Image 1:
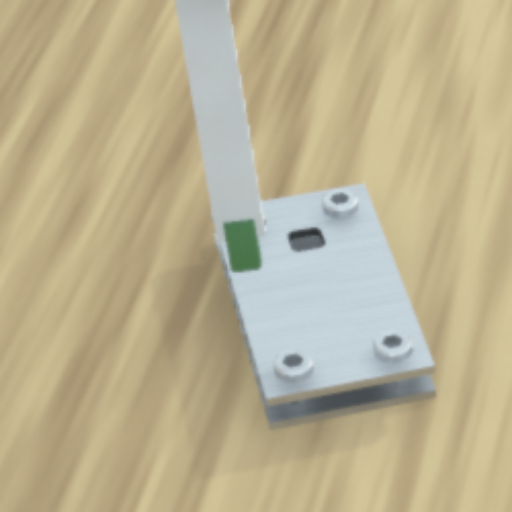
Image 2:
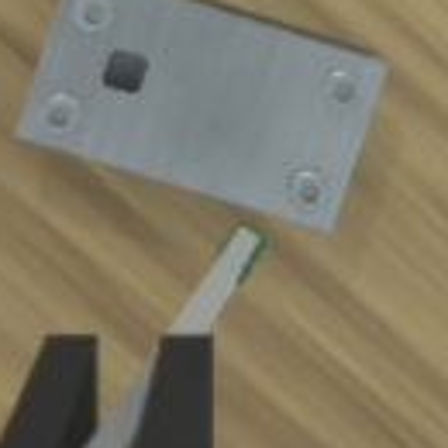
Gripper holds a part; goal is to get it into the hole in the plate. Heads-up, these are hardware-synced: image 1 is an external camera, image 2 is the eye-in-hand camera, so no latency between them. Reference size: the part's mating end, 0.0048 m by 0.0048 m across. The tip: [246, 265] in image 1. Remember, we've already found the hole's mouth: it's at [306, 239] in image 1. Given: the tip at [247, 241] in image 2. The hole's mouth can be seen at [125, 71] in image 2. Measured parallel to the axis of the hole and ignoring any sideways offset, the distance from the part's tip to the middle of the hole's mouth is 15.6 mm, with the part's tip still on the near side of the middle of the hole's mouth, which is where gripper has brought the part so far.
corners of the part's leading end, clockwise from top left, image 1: [231, 261], [261, 257], [262, 269], [231, 273]
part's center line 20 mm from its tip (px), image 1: [226, 146]
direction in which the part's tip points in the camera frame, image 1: [0.07, 0.88, 0.47]
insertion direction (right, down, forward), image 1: [-0.02, 0.74, 0.68]
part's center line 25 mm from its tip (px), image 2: [201, 311]
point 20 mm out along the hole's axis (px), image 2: [115, 115]
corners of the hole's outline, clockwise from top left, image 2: [113, 48], [148, 59], [136, 94], [101, 83]
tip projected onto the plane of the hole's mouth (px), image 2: [244, 198]
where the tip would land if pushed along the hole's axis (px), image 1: [256, 340]
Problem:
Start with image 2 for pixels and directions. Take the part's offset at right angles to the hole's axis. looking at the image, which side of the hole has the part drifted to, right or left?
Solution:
right
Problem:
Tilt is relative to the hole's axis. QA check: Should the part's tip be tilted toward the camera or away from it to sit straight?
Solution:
The tip should be tilted 3° toward the camera.
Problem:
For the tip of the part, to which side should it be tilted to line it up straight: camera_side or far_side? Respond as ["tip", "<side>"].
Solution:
["tip", "camera_side"]
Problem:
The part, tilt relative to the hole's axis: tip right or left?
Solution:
right
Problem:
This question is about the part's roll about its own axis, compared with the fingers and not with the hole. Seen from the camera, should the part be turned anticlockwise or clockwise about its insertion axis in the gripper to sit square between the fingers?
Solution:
Anticlockwise
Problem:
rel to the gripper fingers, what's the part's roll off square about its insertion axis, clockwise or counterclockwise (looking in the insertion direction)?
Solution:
clockwise
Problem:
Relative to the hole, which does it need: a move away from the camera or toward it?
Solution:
toward
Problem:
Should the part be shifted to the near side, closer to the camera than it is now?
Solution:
Yes
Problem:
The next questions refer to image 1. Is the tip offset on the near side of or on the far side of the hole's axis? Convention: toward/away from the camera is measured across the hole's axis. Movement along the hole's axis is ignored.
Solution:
near side
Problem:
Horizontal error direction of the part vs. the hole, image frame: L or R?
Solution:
L
